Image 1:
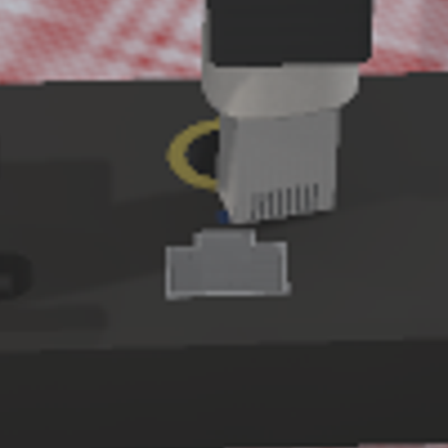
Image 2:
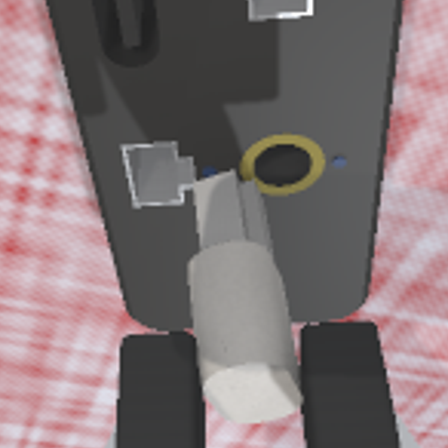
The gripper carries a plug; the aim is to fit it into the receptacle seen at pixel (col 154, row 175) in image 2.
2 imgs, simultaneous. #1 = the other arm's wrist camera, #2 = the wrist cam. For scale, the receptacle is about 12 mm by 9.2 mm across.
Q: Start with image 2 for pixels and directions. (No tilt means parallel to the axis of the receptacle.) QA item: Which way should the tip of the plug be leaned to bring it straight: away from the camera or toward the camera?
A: The tip should be leaned 2° away from the camera.

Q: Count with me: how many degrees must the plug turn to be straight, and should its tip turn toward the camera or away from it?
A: 2 degrees, away from the camera.

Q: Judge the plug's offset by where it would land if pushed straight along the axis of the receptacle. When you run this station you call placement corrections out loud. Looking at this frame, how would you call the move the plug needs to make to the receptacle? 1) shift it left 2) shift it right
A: 1

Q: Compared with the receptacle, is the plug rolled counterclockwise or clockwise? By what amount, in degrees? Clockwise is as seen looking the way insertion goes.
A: 15 degrees counterclockwise

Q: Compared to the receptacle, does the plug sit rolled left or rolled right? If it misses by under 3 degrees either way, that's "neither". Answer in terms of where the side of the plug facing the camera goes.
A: left

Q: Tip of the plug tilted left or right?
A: Left

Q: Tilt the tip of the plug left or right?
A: Right

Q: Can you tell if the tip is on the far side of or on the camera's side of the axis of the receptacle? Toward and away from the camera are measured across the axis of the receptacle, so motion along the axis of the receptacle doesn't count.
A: far side

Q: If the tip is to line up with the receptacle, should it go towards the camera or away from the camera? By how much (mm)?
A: 4.8 mm towards
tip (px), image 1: (275, 200)
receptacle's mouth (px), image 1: (226, 269)
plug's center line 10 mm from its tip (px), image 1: (278, 126)
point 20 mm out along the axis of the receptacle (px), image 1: (224, 123)
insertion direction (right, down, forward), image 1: [-0.02, 0.87, 0.50]
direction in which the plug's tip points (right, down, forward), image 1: [-0.05, 0.90, 0.44]
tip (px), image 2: (225, 198)
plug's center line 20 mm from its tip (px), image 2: (240, 303)
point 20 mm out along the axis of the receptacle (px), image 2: (151, 277)
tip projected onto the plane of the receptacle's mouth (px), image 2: (224, 195)
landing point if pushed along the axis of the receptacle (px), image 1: (275, 204)

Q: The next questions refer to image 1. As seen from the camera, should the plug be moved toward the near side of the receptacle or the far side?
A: near

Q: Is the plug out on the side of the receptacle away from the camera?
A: Yes
